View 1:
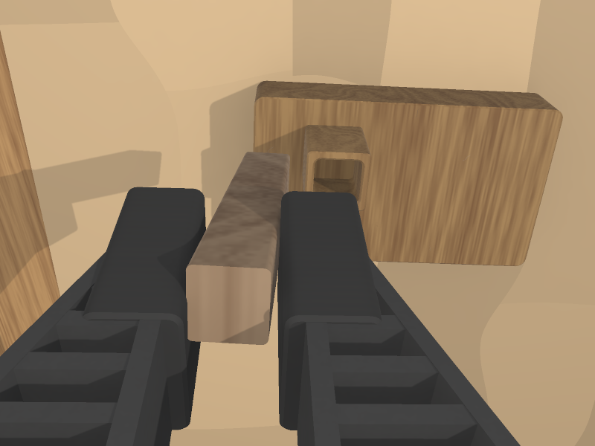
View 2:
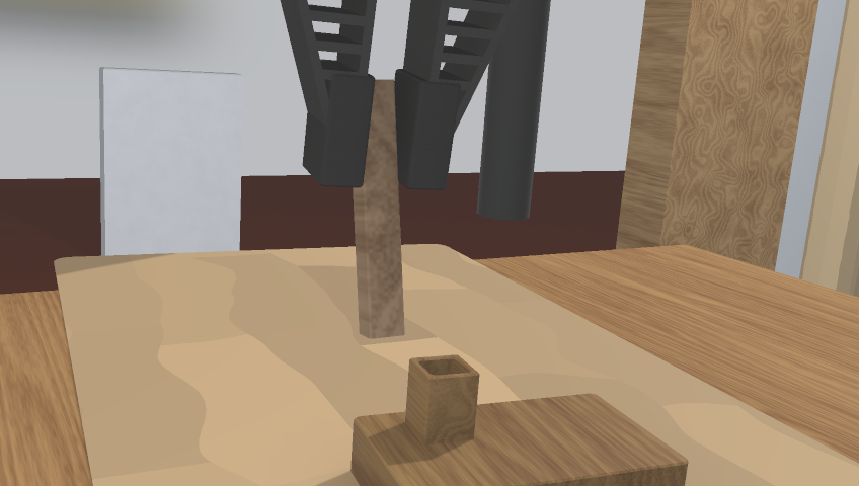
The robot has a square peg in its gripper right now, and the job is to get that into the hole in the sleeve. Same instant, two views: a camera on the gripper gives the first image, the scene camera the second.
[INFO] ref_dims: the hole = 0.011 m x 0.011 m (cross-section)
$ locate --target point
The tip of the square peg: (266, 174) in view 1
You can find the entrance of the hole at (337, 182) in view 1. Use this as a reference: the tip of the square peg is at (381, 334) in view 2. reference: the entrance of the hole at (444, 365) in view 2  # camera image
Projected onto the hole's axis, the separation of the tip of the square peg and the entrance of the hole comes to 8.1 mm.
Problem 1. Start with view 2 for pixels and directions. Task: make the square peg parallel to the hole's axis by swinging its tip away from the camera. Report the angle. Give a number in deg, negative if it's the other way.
8.6
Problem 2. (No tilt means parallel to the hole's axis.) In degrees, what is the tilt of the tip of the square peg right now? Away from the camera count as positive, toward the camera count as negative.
-8.6°
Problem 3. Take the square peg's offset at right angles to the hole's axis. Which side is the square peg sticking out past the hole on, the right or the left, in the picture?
left
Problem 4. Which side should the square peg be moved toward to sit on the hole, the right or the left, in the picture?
right
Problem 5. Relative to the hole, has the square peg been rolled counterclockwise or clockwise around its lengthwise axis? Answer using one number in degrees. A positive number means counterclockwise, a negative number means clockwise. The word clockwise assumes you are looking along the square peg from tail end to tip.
0.0
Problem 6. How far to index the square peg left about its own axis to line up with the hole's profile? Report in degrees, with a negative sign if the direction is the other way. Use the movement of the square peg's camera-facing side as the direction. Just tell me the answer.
0.0
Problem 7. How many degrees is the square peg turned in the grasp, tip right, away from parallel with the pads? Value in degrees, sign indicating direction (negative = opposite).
4.0
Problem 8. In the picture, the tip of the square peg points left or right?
right
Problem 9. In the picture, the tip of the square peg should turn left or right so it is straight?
left
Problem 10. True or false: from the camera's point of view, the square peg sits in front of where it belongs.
True
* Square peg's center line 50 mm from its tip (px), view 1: (242, 257)
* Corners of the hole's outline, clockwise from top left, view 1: (315, 159), (363, 161), (358, 204), (312, 202)
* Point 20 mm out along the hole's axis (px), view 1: (344, 223)
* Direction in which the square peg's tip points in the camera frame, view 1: [0.02, -0.31, 0.95]
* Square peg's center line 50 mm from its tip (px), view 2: (373, 141)
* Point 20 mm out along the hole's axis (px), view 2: (449, 293)
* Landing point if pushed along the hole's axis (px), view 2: (380, 363)
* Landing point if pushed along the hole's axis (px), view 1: (267, 160)
